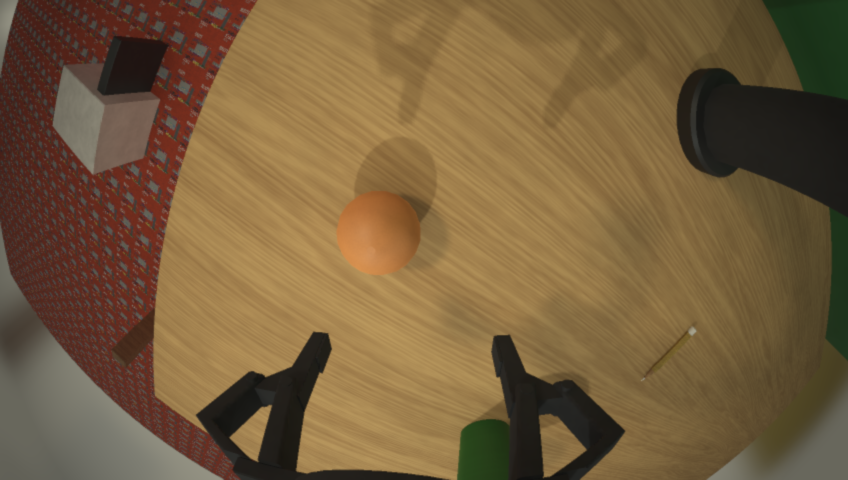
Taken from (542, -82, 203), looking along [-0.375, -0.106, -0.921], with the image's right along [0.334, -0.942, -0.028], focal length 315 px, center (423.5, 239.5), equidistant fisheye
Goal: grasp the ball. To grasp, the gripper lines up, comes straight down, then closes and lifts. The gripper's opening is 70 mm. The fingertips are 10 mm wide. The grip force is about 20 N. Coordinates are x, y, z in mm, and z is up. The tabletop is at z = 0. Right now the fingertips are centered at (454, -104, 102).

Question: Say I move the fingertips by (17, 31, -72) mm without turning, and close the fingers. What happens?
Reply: It's held firmly, and lifts cleanly.

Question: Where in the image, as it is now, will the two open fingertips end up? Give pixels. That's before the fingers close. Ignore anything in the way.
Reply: (321, 225) and (436, 225)
